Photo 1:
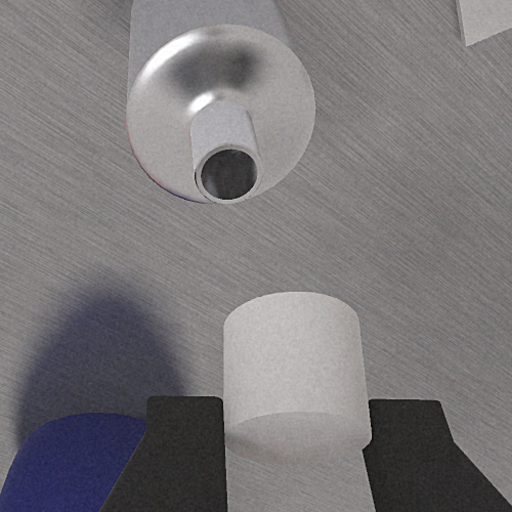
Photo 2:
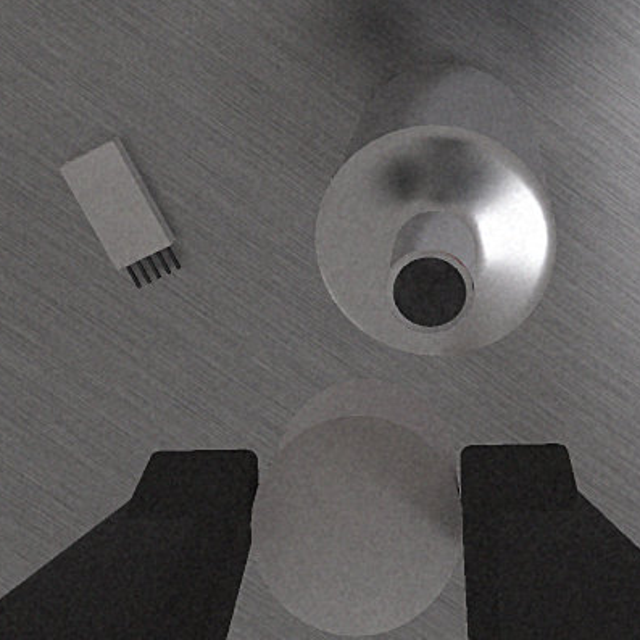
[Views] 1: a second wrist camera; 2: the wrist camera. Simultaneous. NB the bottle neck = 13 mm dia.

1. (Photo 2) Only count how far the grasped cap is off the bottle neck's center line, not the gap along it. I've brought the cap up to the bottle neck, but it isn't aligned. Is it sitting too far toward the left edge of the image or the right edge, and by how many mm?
The left edge, 4.4 mm
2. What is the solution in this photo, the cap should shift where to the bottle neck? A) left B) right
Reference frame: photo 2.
B
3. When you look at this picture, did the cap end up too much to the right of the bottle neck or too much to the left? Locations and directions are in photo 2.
left
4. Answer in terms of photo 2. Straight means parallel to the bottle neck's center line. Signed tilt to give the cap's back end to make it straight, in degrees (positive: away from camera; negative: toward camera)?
+17°
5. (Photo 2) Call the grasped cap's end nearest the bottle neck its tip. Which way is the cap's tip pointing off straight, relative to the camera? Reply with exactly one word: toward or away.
away
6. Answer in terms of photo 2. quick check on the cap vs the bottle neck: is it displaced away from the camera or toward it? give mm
away from the camera, 2.4 mm
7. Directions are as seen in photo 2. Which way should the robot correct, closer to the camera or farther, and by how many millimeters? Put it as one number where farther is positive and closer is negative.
-2.4 mm
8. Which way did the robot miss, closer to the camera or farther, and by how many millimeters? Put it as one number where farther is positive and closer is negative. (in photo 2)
+2.4 mm
